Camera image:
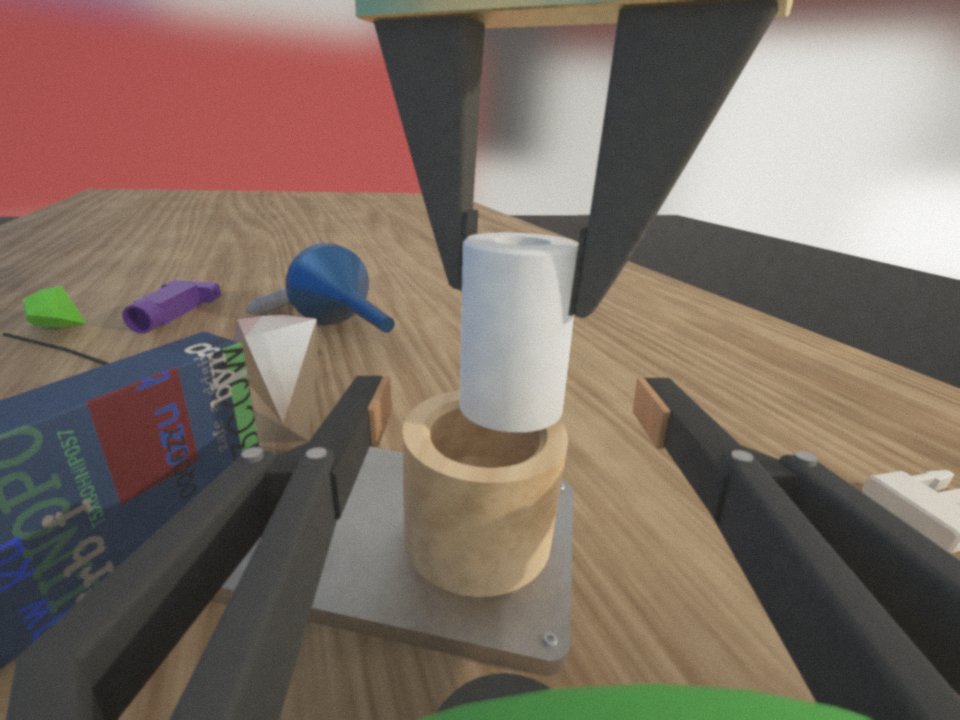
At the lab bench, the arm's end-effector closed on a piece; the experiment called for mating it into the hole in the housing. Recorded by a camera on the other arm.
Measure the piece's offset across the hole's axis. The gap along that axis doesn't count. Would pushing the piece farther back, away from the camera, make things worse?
Yes
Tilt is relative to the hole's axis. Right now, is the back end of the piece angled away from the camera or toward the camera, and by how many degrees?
Away from the camera, 3 degrees
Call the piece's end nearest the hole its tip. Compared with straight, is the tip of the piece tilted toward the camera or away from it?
The tip is tilted 3° toward the camera.
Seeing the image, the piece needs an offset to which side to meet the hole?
The left
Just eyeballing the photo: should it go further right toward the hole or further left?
It should go further left.
